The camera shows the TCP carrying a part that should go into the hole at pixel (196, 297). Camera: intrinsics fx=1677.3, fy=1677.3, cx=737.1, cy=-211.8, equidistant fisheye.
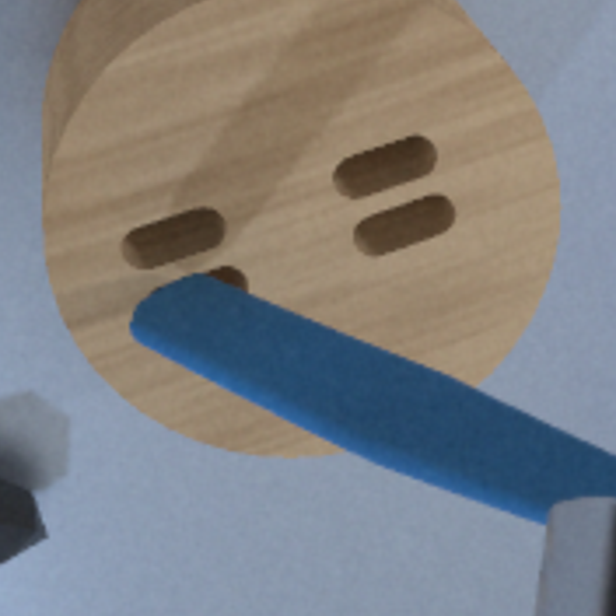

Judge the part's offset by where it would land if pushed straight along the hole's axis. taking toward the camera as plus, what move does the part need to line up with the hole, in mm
-2.1 mm
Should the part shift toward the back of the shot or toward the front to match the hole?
Toward the back
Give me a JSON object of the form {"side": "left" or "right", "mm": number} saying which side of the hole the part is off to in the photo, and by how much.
{"side": "left", "mm": 5.6}
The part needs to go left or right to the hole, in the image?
Right
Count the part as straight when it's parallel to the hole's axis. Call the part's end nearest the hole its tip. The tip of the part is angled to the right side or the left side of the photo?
It is angled to the left side.
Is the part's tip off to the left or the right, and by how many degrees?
The left, 26°
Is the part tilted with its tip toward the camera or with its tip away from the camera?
It's tilted 7° with its tip away from the camera.
